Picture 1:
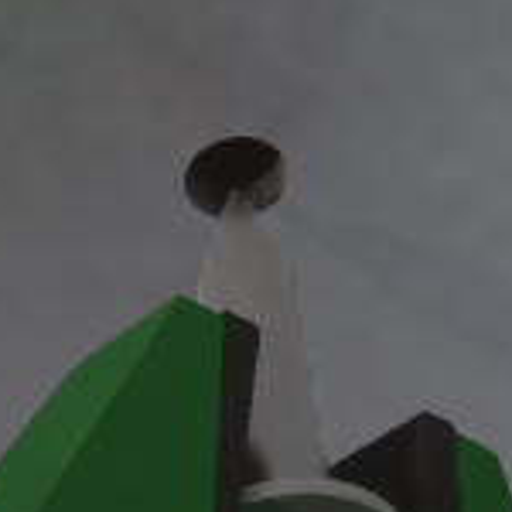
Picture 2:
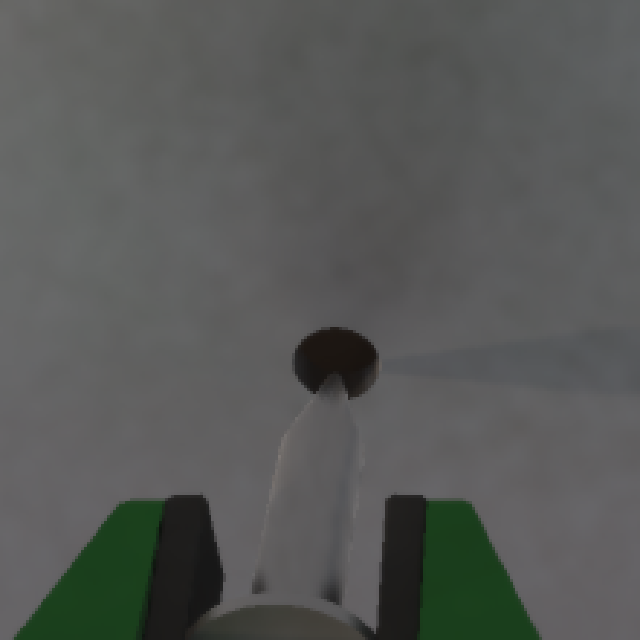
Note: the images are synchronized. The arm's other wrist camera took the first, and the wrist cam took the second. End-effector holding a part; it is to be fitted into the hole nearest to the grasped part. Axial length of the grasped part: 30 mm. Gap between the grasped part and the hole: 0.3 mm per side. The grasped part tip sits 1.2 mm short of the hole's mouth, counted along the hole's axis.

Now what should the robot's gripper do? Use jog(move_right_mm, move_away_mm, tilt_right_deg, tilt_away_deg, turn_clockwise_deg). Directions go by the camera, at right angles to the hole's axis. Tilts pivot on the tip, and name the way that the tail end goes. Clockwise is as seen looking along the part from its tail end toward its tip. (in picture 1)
jog(0.2, -0.2, 0, 0, 0)
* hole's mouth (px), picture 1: (236, 178)
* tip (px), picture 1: (235, 194)
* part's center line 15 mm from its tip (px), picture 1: (258, 370)
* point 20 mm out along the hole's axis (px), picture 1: (269, 418)
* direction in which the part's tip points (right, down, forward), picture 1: [-0.21, -0.50, 0.84]
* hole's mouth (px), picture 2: (336, 364)
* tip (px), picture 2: (335, 377)
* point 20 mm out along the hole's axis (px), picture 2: (305, 552)
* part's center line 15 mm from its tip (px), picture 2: (311, 515)
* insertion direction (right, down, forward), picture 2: [0.00, -0.44, 0.90]
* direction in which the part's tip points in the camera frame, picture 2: [0.00, -0.44, 0.90]
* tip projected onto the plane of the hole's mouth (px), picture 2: (336, 367)
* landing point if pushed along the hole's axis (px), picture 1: (233, 181)
